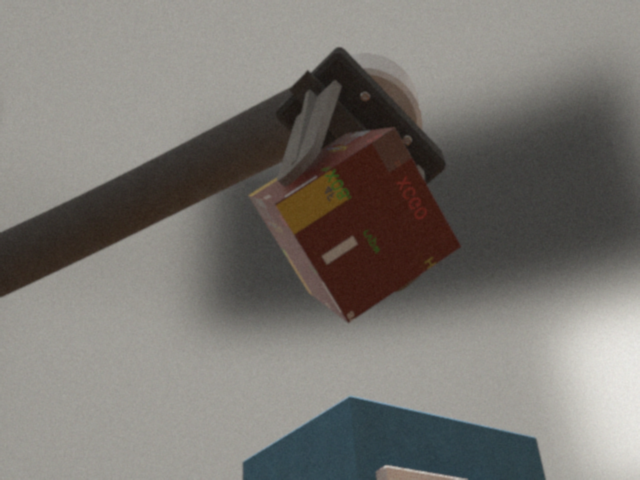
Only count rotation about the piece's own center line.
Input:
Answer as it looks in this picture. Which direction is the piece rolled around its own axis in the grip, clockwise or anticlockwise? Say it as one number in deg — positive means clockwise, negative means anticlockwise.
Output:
+15

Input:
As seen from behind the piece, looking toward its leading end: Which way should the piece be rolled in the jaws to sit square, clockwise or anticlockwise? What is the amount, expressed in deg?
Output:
15° clockwise

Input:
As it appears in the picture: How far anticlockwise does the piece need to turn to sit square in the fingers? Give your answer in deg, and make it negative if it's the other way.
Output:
+15
